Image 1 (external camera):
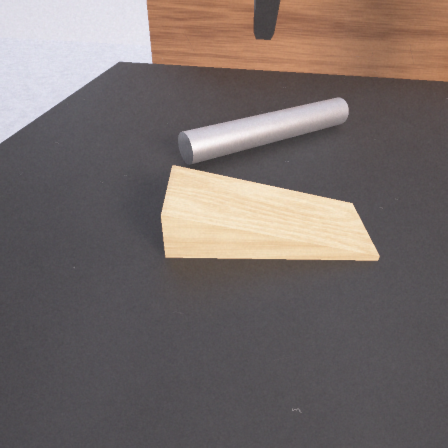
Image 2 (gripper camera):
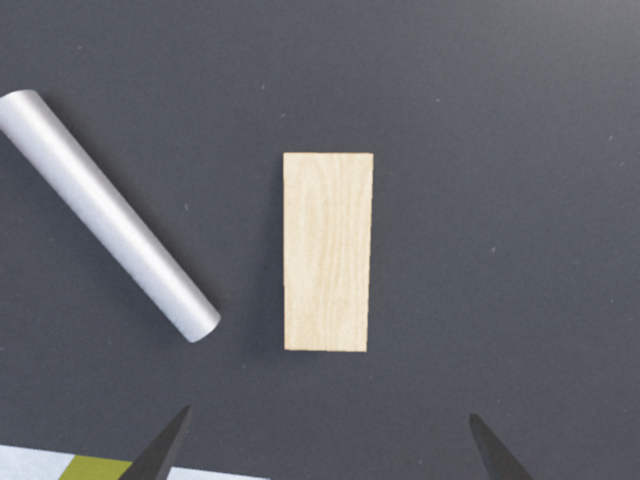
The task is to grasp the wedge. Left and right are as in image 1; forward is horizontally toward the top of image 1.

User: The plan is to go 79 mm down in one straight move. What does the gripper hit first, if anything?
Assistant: Nothing
